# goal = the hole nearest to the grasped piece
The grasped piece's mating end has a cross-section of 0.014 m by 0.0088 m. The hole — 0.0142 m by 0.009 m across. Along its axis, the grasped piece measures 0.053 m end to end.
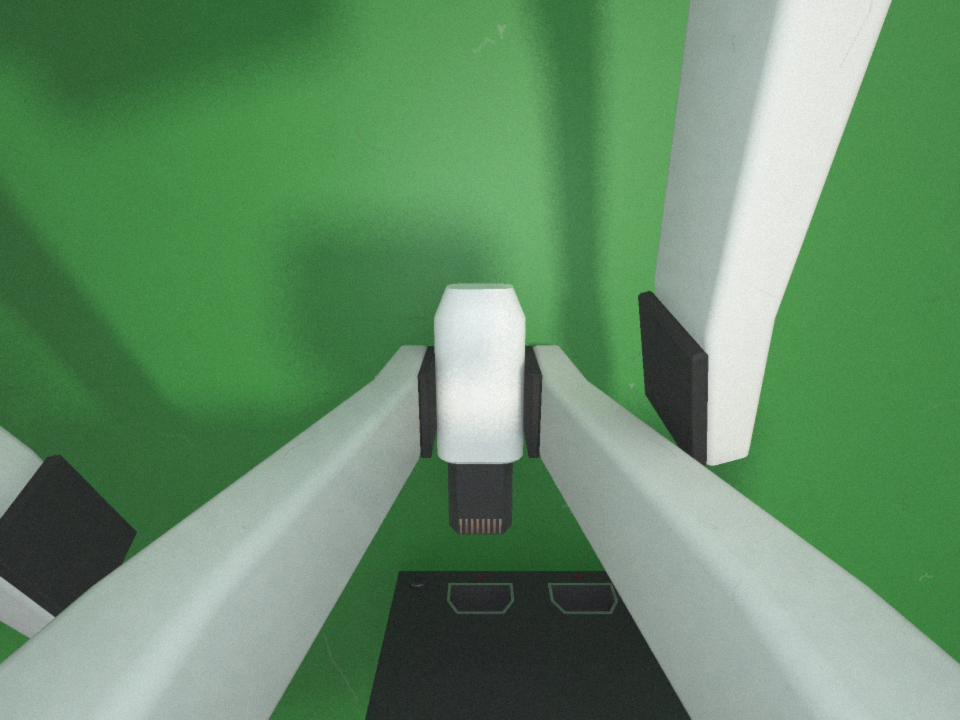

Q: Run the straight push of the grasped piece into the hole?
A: Yes. It's lined up and straight, so guide it straight in.
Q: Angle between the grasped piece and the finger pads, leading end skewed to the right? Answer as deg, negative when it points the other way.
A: 0.2
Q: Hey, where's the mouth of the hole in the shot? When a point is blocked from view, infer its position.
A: x=480, y=597
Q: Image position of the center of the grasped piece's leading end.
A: x=480, y=523
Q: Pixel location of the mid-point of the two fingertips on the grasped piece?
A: x=479, y=382
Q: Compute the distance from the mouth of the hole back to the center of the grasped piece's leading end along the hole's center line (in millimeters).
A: 19.5 mm
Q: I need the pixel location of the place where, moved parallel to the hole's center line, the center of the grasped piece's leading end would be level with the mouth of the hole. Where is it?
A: x=480, y=598
